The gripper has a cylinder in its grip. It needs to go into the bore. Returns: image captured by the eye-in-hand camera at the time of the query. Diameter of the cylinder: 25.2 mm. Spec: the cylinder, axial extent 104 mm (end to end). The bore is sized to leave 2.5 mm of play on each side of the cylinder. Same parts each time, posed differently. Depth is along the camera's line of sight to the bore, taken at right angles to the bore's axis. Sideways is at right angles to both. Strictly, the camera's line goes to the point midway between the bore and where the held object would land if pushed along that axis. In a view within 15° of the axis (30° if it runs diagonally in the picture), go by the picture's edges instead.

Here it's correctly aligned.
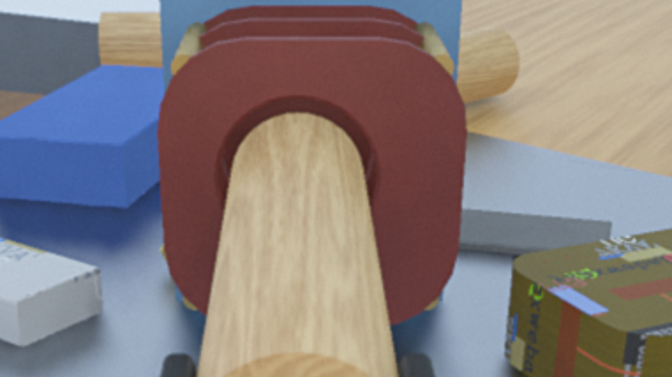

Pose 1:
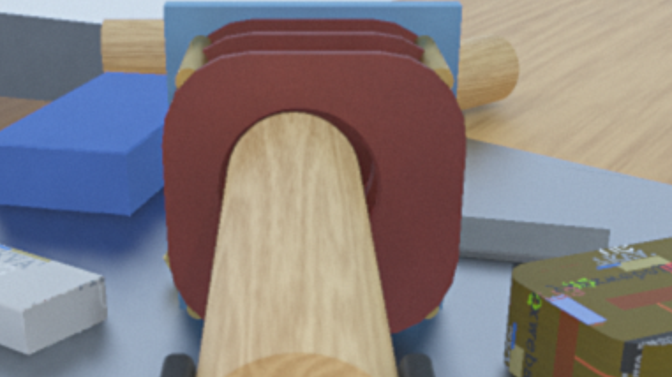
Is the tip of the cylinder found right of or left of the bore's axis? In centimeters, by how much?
0.12 cm left
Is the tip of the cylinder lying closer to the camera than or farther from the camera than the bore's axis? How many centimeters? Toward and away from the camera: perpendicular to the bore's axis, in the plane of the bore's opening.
0.30 cm closer
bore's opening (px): (299, 190)
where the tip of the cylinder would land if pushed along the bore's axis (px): (293, 175)
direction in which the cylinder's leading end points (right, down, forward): [-0.01, -0.49, 0.87]
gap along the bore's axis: 0.25 cm

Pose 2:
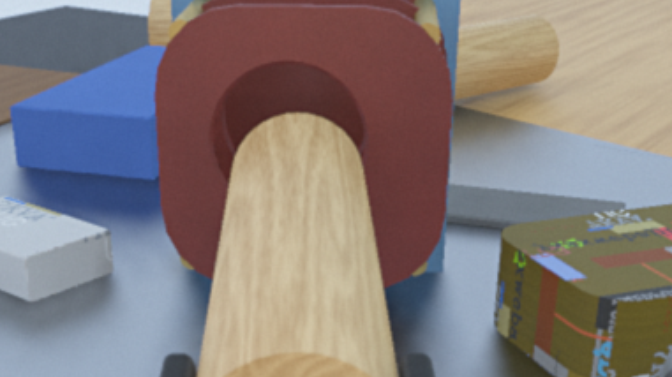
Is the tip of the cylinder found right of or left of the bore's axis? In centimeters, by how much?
0.36 cm right
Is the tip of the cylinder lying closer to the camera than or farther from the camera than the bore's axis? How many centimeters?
0.30 cm farther
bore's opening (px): (288, 142)
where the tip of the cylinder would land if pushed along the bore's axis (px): (301, 162)
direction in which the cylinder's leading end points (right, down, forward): [0.00, -0.49, 0.87]
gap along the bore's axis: 1.15 cm

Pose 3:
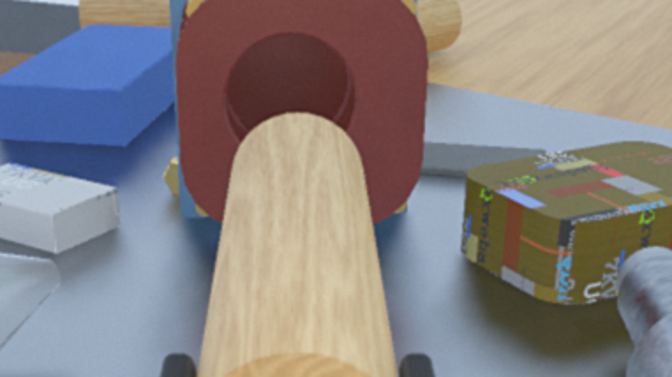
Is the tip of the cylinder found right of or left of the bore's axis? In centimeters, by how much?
0.15 cm left
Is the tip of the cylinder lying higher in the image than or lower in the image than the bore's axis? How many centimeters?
0.00 cm
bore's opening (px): (290, 102)
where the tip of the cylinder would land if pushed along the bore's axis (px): (284, 102)
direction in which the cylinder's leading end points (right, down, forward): [0.00, -0.49, 0.87]
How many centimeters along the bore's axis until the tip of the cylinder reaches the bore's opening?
Can't tell exactly from nearly end-on: about 4.20 to 7.10 cm. A look from the side would settle it.

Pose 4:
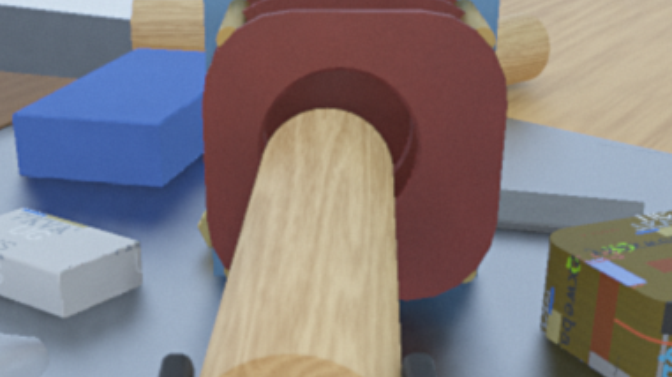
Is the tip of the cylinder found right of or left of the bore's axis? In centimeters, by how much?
0.26 cm left
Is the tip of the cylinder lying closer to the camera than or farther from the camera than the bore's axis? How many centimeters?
0.28 cm farther
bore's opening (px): (339, 150)
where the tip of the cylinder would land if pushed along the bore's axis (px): (326, 165)
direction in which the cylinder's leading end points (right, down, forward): [0.06, -0.50, 0.87]
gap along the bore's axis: 0.61 cm

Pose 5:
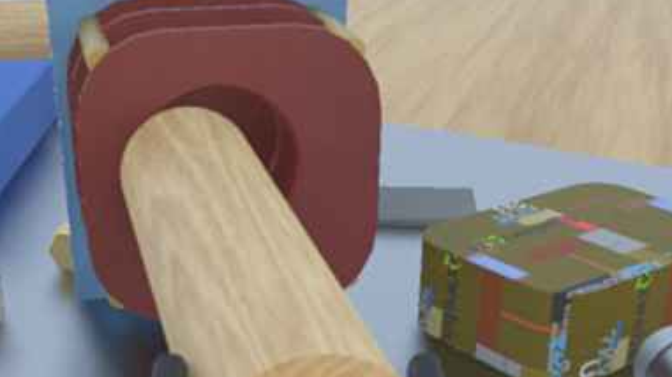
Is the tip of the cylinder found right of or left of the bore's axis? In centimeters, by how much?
0.60 cm left
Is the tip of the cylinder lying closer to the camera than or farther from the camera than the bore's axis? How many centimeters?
0.27 cm closer
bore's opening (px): (220, 168)
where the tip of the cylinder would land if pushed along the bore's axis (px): (186, 170)
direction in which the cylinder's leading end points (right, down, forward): [-0.22, -0.49, 0.84]
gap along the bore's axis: 0.22 cm
